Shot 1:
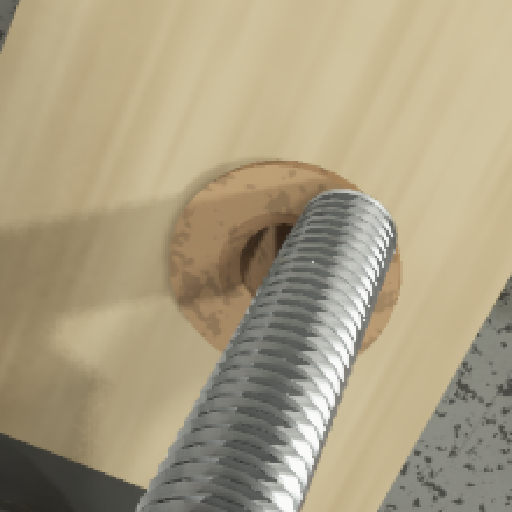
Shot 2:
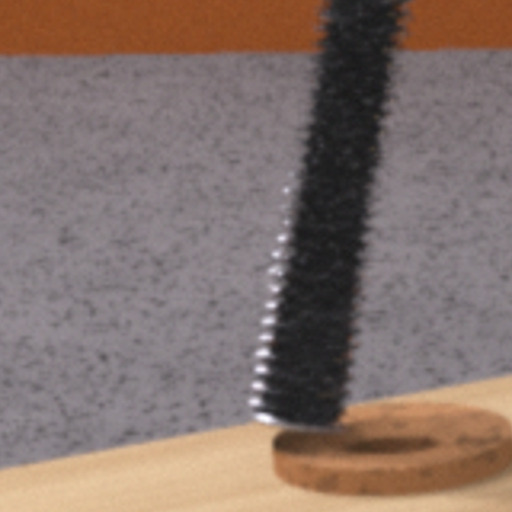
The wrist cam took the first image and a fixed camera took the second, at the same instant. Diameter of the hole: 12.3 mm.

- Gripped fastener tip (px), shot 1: (350, 228)
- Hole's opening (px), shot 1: (285, 275)
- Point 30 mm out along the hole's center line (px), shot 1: (208, 377)
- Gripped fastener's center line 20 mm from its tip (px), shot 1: (305, 327)
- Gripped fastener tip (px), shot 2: (296, 426)
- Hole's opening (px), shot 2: (392, 434)
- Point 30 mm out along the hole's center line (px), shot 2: (374, 179)
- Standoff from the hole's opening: 2 mm
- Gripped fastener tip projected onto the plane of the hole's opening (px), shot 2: (297, 440)
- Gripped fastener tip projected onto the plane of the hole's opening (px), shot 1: (353, 224)

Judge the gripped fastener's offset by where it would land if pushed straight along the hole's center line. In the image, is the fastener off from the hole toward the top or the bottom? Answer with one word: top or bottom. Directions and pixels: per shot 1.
top

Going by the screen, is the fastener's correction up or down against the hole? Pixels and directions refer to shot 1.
The correction is down on the screen.

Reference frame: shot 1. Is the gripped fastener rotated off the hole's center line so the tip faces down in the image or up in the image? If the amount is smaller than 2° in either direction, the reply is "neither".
Up

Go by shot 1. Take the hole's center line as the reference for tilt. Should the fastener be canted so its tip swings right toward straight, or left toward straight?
Left

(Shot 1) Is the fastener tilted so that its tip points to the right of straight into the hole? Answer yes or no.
yes
